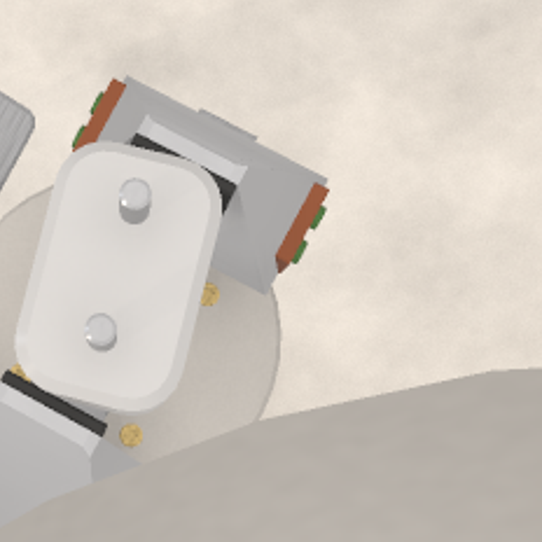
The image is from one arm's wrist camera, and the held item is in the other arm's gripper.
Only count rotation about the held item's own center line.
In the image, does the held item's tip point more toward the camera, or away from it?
toward
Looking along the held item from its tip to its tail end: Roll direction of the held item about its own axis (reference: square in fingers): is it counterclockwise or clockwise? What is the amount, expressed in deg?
14 degrees counterclockwise
